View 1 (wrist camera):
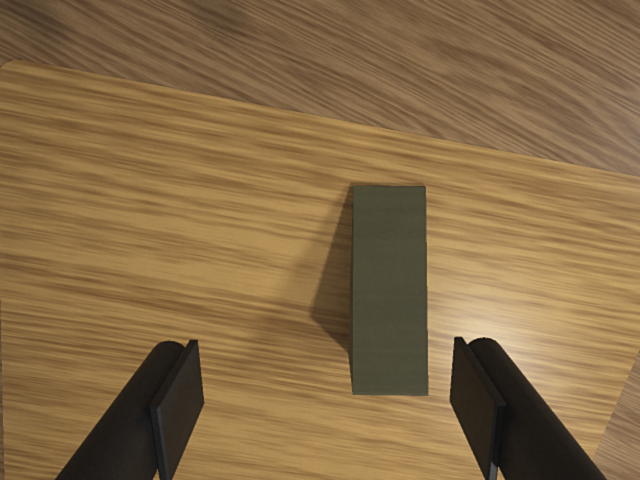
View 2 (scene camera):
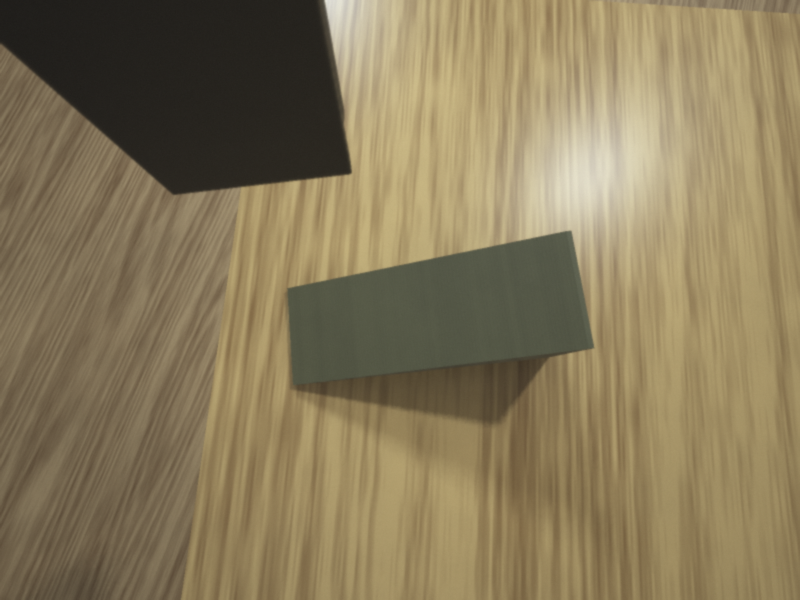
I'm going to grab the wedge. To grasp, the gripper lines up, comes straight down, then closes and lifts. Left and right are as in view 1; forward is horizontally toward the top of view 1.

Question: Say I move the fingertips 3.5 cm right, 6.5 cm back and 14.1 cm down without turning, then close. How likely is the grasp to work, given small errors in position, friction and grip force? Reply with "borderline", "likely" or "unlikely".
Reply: likely

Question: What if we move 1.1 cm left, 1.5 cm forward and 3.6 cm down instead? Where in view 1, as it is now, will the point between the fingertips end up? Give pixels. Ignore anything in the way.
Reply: (295, 278)

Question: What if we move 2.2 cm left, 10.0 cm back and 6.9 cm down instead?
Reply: (280, 465)

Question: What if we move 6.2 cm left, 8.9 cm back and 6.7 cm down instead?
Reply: (200, 451)

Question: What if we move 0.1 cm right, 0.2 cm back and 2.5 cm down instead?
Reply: (329, 334)

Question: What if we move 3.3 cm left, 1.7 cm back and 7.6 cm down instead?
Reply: (255, 310)

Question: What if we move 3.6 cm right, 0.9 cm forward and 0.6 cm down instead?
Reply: (446, 332)

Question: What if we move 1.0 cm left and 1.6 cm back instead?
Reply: (292, 418)
